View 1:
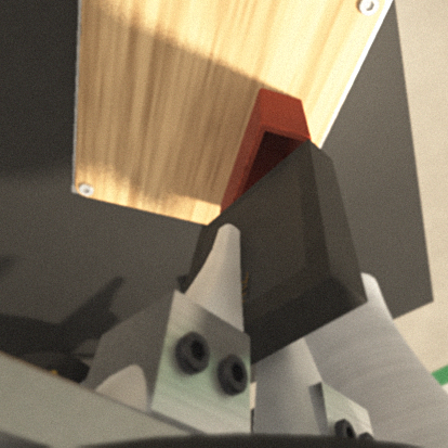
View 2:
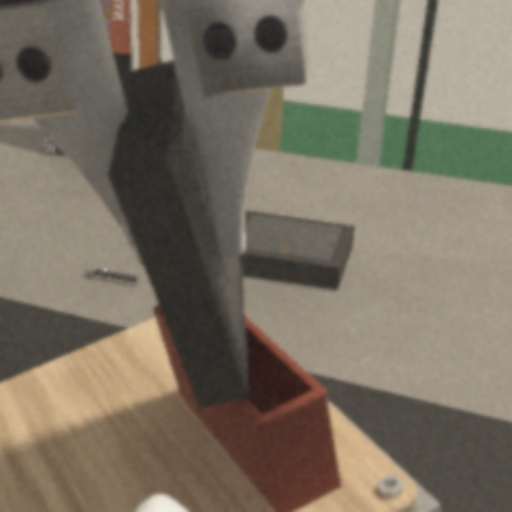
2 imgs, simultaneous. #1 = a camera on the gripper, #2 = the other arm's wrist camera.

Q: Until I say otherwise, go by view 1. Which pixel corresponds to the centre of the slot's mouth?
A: [257, 202]
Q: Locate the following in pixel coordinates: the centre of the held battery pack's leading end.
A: [261, 197]
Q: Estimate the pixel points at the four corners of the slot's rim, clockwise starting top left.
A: [264, 130], [304, 141], [251, 258], [220, 251]
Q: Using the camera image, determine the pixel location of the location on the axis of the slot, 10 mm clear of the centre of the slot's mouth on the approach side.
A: [257, 224]
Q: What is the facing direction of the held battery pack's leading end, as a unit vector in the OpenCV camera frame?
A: [0.06, -0.52, 0.85]
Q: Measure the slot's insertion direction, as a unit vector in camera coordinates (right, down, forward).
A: [0.01, -0.55, 0.83]
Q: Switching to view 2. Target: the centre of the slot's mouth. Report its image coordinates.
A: [231, 344]
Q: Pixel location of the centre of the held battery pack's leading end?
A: [223, 333]
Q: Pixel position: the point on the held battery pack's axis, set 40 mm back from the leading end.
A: [164, 159]
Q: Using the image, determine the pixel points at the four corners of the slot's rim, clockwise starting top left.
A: [160, 306], [206, 287], [315, 389], [262, 415]
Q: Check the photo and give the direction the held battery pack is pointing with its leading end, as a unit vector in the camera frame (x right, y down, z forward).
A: [0.20, 0.72, 0.67]
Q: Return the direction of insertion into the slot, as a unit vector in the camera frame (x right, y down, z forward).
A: [0.14, 0.73, 0.67]
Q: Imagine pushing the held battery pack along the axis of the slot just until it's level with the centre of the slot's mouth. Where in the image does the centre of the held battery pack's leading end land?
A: [224, 337]
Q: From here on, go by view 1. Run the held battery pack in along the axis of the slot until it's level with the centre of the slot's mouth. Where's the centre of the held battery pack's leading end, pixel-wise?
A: [261, 194]
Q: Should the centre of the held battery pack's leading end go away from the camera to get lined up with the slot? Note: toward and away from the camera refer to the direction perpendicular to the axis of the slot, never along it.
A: yes
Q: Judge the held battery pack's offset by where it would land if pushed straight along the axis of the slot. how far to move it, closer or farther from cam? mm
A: farther, 3.2 mm
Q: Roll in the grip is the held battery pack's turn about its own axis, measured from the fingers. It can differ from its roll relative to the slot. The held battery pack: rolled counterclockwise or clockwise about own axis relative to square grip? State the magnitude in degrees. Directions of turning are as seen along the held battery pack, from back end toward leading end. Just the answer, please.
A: counterclockwise, 6°
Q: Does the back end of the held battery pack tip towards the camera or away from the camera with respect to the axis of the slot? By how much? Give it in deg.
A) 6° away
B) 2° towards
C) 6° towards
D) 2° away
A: B
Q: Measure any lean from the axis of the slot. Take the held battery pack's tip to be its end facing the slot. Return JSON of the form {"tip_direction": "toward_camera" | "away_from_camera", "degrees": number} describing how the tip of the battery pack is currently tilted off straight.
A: {"tip_direction": "away_from_camera", "degrees": 2}
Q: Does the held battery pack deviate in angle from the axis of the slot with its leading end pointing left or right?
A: right
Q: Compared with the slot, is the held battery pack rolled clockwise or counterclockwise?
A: clockwise
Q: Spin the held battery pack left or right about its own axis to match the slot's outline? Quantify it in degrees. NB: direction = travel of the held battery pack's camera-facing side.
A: left, 26°
